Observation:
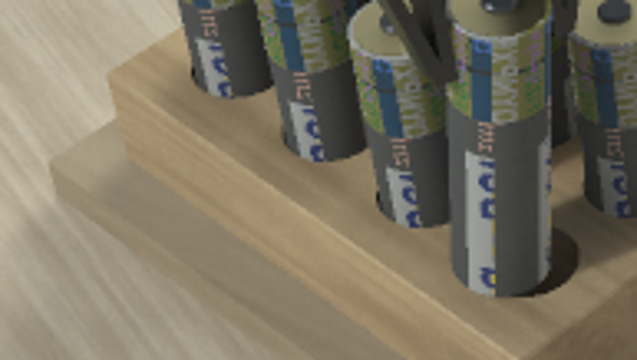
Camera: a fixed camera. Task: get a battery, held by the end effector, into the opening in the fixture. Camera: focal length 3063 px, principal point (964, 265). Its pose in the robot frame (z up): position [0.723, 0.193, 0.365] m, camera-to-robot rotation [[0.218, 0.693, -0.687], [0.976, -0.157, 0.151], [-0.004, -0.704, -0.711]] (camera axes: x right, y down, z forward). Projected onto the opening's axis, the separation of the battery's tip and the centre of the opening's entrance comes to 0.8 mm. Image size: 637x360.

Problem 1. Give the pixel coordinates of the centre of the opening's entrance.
(527, 260)
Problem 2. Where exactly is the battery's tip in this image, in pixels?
(500, 262)
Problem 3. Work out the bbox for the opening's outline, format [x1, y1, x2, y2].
[475, 223, 579, 297]
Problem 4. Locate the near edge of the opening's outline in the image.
(533, 296)
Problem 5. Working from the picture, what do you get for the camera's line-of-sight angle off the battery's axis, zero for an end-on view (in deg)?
44°
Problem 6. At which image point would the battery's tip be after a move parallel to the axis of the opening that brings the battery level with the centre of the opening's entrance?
(501, 266)
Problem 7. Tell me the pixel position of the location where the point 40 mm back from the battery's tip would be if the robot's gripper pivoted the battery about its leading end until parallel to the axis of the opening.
(468, 56)
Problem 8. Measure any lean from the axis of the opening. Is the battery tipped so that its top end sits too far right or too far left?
right
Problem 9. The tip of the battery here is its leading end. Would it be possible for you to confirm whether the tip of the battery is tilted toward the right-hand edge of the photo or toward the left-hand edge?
It is tilted toward the left-hand edge.
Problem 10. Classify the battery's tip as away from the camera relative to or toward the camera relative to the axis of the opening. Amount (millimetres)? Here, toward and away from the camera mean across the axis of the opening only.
Toward, 0.6 mm
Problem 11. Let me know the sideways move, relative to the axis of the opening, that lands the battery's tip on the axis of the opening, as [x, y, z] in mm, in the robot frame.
[-0.6, 3.9, 0.0]
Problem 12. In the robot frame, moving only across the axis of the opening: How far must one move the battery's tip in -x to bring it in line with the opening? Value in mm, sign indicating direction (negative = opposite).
0.6
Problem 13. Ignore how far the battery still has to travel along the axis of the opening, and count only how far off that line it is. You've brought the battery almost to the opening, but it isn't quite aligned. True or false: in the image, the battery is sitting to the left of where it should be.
True
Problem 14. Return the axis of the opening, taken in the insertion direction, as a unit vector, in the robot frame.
[0.00, 0.00, -1.00]
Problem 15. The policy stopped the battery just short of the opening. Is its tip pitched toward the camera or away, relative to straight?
Its tip is pitched away from the camera.
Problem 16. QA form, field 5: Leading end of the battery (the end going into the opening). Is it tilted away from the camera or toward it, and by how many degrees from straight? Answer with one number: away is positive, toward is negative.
2°
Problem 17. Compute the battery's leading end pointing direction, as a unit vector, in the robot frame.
[-0.03, -0.10, -0.99]
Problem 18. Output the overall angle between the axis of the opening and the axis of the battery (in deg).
6°
